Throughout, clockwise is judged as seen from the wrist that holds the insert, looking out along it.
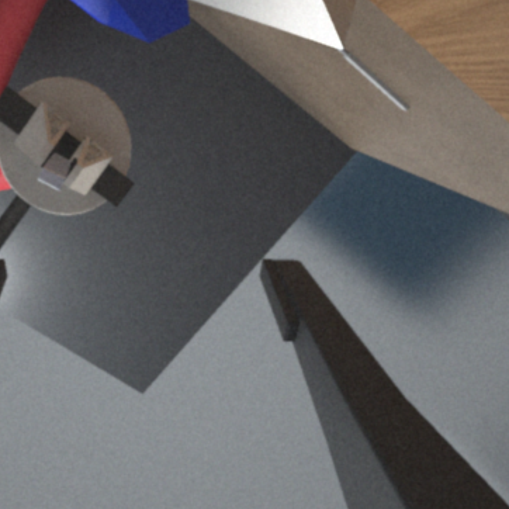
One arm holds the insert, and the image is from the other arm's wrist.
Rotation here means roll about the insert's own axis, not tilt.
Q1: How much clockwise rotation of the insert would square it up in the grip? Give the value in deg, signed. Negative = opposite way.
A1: -9

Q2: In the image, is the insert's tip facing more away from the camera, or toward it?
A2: toward
